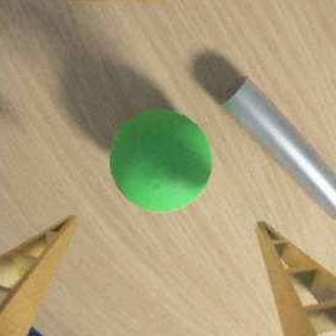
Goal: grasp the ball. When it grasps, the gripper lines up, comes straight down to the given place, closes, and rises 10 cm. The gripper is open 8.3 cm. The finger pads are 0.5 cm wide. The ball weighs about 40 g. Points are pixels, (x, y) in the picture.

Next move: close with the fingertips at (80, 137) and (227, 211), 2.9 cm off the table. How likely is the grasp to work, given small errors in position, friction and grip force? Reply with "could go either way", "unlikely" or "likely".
likely
